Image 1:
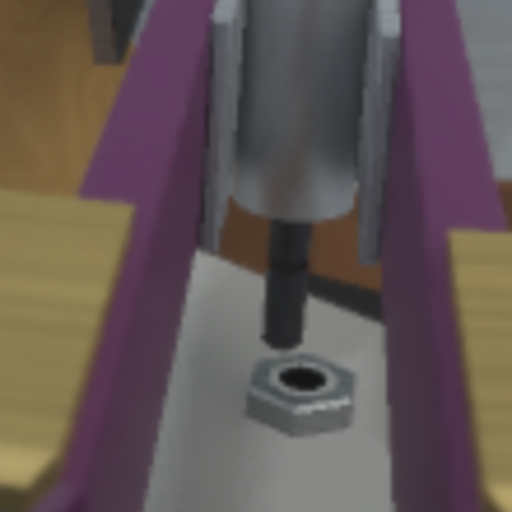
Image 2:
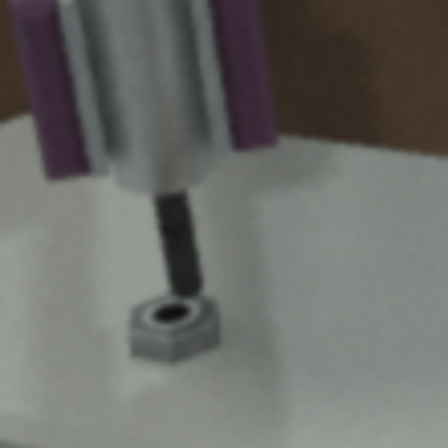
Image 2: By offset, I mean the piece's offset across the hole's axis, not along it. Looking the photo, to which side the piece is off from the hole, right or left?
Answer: Right
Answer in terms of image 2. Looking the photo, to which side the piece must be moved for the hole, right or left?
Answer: Left
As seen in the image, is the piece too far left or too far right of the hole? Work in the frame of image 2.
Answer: Too far right
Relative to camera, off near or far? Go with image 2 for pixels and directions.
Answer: Near
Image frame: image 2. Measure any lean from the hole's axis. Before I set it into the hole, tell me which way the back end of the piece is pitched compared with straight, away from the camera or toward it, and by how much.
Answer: Toward the camera by 2°
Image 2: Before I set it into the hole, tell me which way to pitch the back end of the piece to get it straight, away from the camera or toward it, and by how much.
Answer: Away from the camera by 2°
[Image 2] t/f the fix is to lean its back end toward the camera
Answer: false
